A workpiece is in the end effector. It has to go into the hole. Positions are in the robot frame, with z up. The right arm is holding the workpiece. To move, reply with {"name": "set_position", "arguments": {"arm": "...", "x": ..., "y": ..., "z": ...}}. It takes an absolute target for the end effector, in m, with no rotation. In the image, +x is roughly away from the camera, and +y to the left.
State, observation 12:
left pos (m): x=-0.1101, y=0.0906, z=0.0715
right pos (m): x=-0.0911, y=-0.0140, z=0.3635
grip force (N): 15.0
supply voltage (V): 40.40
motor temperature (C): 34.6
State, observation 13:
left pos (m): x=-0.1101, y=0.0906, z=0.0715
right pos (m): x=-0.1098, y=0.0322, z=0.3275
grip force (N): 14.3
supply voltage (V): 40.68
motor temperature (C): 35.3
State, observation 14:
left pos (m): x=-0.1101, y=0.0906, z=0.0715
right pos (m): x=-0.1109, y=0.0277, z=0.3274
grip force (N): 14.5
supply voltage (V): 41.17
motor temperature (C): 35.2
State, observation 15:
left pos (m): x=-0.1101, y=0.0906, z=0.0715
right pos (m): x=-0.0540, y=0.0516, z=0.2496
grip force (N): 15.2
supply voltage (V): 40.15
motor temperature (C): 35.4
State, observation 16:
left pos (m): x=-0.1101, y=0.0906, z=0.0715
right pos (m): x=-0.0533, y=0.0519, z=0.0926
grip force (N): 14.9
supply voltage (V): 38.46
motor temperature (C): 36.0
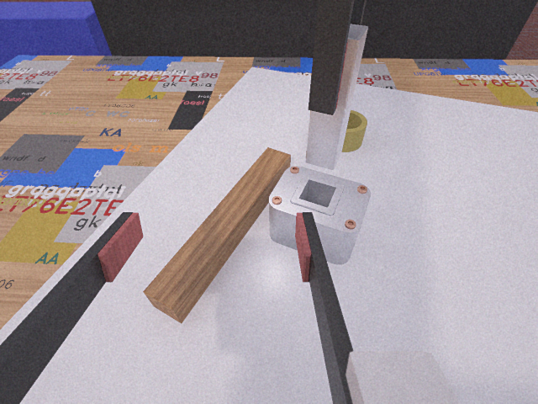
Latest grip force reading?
14.9 N

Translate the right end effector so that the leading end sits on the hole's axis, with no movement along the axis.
{"name": "set_position", "arguments": {"arm": "right", "x": -0.0533, "y": 0.0519, "z": 0.0926}}

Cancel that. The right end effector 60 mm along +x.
{"name": "set_position", "arguments": {"arm": "right", "x": 0.0067, "y": 0.0519, "z": 0.0926}}
